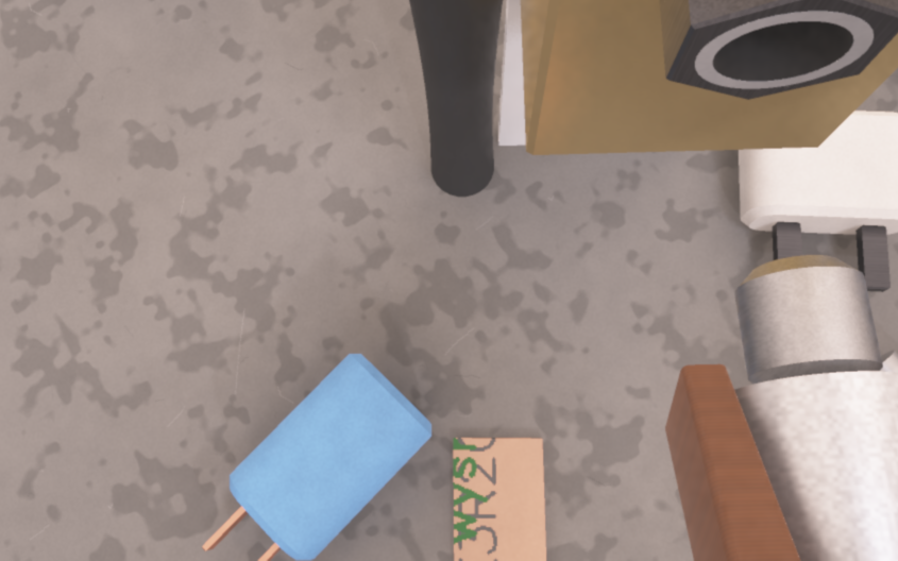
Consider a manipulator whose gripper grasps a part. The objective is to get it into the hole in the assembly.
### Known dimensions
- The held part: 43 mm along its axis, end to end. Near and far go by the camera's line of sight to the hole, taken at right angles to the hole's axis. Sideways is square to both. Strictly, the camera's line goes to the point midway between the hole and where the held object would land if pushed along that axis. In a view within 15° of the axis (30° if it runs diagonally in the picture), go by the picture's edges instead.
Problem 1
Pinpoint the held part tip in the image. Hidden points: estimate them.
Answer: (794, 269)

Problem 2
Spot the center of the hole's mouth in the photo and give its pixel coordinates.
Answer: (781, 53)

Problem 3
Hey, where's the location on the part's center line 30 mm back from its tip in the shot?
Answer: (846, 548)

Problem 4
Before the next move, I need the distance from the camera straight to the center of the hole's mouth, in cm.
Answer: 10.5 cm

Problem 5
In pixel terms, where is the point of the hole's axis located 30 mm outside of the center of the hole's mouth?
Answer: (814, 336)

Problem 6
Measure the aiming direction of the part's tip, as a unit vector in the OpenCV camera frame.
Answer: [-0.02, -0.94, 0.35]

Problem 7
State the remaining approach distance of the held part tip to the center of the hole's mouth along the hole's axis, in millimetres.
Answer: 20.2 mm

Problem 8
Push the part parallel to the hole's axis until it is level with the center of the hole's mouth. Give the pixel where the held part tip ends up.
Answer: (775, 103)

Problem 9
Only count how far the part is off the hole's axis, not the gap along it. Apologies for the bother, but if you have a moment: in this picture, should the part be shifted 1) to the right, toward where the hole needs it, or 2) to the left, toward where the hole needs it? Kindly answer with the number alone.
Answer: 1

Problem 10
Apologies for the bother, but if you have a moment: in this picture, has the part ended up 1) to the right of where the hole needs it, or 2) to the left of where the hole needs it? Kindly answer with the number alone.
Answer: 2

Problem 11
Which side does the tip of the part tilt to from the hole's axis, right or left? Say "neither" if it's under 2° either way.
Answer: left

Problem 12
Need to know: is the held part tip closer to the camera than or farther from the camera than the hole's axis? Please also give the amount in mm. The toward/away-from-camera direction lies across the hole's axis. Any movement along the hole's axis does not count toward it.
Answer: farther, 13.7 mm

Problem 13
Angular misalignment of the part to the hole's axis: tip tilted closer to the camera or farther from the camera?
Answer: farther

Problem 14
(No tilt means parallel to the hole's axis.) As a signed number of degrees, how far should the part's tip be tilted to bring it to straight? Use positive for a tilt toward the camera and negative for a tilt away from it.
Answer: +4°
